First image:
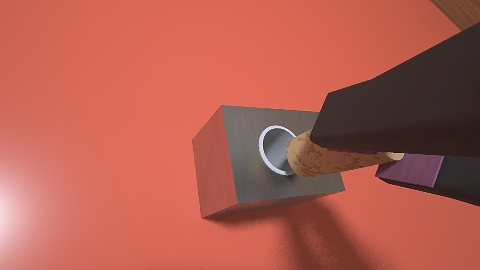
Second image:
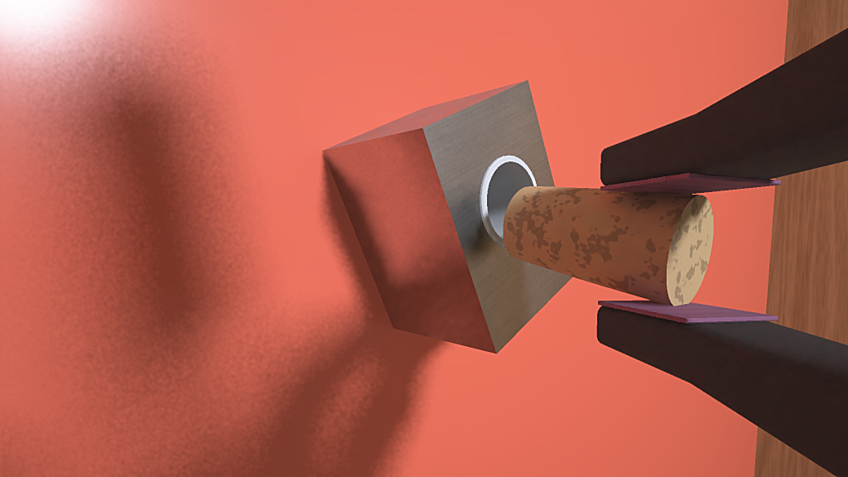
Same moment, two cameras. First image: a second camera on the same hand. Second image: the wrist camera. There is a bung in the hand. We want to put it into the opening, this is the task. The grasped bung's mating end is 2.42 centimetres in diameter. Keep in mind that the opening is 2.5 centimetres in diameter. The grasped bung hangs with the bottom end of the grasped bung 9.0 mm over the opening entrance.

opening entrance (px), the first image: (282, 149)
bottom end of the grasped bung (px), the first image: (301, 157)
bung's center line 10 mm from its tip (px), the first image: (317, 152)
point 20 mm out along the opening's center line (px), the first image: (306, 135)
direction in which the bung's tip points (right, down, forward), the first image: [-0.57, 0.32, 0.76]
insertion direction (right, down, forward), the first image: [-0.44, 0.39, 0.81]
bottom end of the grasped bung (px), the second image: (526, 223)
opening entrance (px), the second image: (512, 201)
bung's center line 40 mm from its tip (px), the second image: (669, 248)
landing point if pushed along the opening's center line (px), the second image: (502, 223)
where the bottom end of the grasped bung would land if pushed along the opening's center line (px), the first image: (291, 162)
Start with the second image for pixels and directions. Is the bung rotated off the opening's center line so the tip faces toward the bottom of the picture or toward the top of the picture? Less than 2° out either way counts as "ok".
up
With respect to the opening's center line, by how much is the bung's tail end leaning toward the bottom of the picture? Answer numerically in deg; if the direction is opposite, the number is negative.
9
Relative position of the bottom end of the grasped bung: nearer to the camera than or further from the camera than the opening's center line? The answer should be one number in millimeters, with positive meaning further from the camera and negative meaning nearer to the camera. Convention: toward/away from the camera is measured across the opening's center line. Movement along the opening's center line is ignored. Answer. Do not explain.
-6
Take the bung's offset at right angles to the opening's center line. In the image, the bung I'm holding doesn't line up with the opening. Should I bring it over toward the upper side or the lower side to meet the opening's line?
upper
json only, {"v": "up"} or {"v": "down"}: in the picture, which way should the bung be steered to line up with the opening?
{"v": "up"}
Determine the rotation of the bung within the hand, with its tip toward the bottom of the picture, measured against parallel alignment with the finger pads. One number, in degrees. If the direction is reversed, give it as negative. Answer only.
-9
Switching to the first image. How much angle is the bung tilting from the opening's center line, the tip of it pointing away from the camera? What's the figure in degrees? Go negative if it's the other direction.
-6
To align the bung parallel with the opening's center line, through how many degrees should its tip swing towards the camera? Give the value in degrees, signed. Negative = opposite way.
-6
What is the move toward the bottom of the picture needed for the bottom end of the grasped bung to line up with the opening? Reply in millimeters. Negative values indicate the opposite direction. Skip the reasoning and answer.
-9
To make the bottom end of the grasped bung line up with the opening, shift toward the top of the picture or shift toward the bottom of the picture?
up
